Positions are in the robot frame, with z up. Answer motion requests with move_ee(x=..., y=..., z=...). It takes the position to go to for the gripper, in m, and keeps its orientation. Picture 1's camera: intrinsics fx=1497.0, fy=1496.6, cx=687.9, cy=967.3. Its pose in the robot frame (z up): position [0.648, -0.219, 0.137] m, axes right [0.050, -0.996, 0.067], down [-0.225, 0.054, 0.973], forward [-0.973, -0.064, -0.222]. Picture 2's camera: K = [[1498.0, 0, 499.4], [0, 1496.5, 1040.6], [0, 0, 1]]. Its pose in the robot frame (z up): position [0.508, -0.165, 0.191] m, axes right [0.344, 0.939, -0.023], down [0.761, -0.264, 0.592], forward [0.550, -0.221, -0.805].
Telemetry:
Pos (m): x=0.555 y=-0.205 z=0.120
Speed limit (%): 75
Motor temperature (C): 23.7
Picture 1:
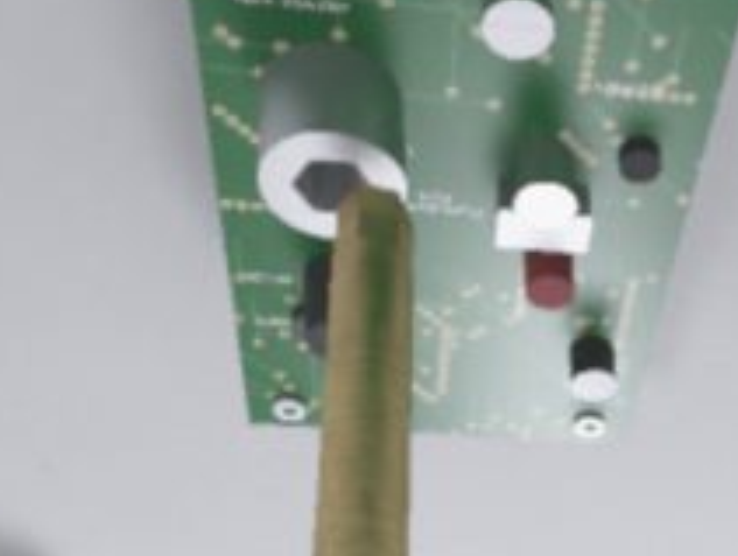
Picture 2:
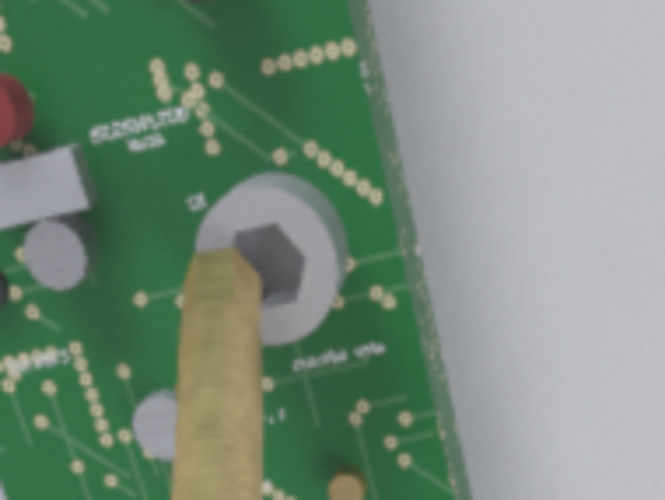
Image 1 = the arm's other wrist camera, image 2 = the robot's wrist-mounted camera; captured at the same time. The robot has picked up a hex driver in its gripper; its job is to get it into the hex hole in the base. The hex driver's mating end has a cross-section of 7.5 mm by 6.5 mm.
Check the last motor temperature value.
23.7 C
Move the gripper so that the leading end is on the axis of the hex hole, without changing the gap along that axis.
move_ee(x=0.556, y=-0.201, z=0.120)
